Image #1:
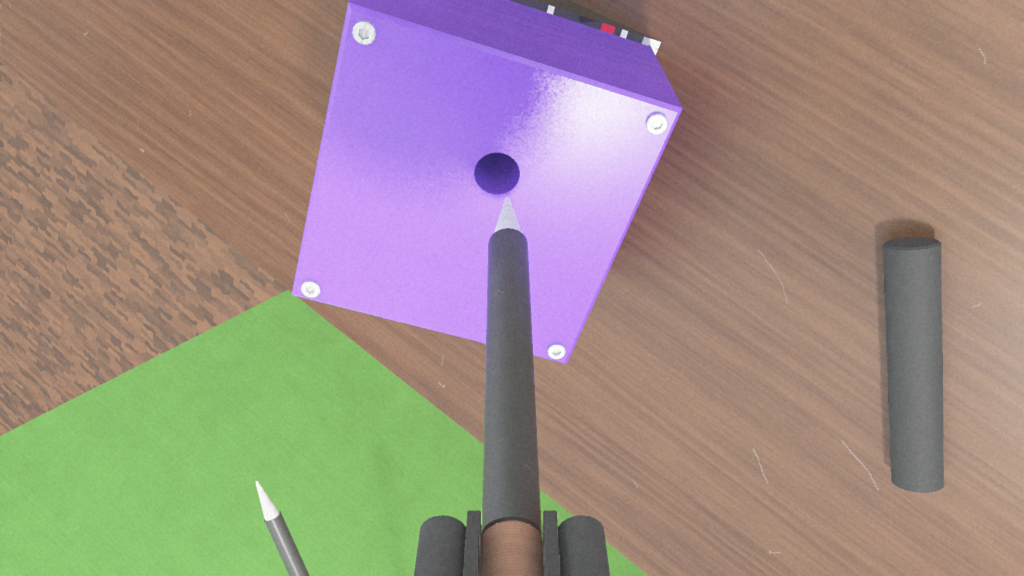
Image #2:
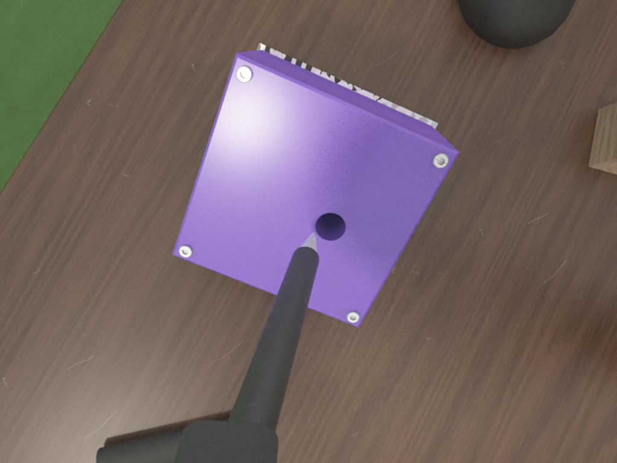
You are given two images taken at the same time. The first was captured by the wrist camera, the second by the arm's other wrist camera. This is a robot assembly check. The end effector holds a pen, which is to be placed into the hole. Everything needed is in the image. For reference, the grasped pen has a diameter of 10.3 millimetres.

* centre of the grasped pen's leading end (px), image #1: [507, 198]
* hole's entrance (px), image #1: [497, 173]
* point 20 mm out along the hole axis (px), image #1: [495, 207]
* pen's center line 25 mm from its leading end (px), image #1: [508, 248]
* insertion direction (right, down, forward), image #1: [0.00, -0.55, 0.83]
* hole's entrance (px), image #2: [330, 226]
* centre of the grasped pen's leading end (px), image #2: [313, 233]
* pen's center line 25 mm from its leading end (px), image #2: [305, 261]
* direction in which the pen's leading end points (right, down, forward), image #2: [0.14, -0.40, 0.90]
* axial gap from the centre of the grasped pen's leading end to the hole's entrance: 0.002 m
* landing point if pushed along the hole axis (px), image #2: [314, 231]
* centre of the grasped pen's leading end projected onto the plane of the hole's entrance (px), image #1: [507, 195]

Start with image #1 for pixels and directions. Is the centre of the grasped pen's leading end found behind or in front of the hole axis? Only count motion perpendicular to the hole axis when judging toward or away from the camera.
behind

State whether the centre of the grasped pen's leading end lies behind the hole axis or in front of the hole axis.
behind

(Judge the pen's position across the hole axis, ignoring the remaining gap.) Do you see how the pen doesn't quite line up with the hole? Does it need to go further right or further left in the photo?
It needs to go further left.

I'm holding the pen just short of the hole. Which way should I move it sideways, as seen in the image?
Left.

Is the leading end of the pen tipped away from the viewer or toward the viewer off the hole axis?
toward

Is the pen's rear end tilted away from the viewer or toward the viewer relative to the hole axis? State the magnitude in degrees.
4 degrees away

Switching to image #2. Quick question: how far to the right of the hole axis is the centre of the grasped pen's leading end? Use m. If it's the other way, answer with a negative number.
-0.007
